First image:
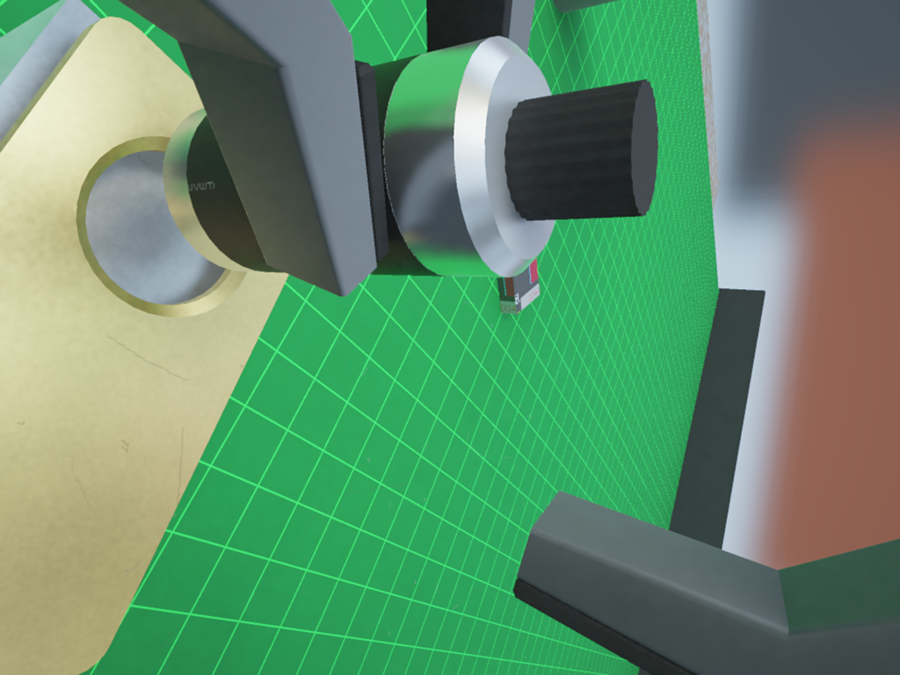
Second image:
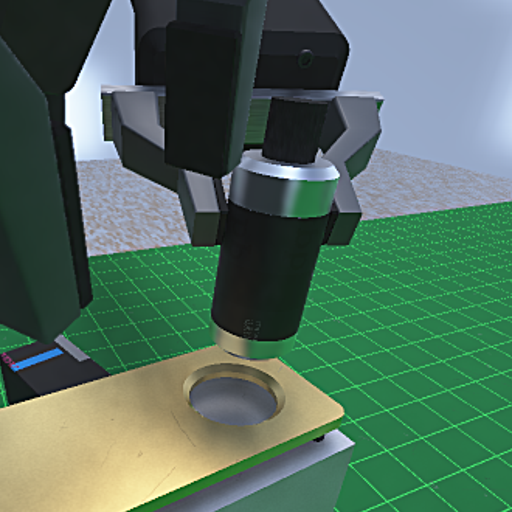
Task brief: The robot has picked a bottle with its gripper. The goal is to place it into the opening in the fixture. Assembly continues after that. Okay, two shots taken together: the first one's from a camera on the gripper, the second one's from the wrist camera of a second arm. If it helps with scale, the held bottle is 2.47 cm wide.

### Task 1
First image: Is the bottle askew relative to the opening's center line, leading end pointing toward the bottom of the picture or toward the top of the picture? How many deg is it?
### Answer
1° down

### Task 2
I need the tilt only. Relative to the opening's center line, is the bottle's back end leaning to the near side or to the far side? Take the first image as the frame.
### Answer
far side

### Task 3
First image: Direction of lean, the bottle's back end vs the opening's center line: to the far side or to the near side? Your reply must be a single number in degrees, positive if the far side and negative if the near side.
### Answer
3

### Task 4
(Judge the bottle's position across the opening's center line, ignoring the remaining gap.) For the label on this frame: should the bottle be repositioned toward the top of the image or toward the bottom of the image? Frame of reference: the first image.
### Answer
Bottom

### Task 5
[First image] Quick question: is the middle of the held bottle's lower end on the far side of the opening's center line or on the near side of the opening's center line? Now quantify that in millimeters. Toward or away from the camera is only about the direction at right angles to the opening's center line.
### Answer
1.8 mm to the far side

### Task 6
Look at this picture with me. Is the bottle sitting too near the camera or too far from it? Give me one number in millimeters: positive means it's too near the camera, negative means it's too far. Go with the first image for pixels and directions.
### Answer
-1.8 mm
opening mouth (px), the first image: (178, 229)
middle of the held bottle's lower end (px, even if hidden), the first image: (233, 192)
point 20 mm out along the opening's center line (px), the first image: (247, 229)
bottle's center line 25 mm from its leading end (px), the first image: (353, 180)
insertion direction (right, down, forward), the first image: [-0.82, -0.11, 0.56]
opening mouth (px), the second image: (233, 391)
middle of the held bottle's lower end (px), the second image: (249, 341)
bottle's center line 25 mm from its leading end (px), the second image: (266, 259)
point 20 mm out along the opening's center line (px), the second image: (240, 333)
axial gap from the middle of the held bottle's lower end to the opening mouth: 15.0 mm
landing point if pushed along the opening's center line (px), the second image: (244, 382)
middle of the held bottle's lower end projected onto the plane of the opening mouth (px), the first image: (182, 196)

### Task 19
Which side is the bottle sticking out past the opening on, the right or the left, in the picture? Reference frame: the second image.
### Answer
right
